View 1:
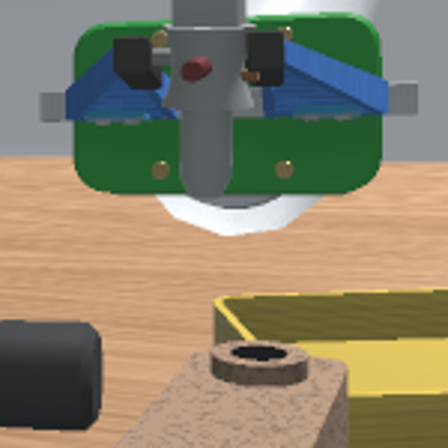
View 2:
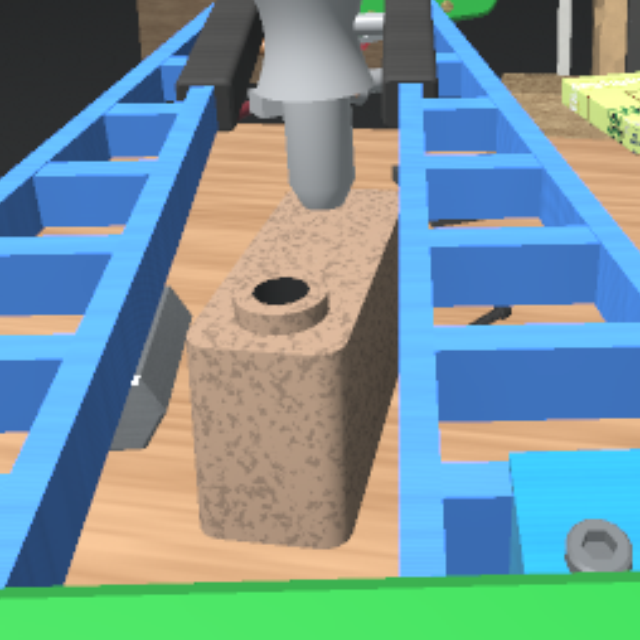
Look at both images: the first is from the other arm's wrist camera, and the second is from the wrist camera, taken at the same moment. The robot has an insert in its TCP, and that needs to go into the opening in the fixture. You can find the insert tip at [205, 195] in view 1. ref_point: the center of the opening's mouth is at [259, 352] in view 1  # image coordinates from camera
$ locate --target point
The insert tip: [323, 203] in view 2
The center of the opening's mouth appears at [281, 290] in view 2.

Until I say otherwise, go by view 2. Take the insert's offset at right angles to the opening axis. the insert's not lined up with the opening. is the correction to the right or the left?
to the left
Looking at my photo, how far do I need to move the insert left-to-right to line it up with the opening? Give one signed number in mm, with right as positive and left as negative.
-8.0 mm
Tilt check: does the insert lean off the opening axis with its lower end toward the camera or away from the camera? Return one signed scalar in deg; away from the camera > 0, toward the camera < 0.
-3
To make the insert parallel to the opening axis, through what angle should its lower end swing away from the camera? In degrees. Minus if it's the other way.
3
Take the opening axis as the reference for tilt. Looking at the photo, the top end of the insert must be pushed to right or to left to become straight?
right
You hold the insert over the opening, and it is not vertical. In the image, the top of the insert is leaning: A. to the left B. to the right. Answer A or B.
A
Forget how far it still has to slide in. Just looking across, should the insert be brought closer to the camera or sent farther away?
farther away
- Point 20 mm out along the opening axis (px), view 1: [258, 252]
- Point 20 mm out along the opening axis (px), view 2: [276, 191]
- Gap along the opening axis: 27.3 mm
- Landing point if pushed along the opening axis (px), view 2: [329, 356]
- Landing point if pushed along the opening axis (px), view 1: [206, 321]
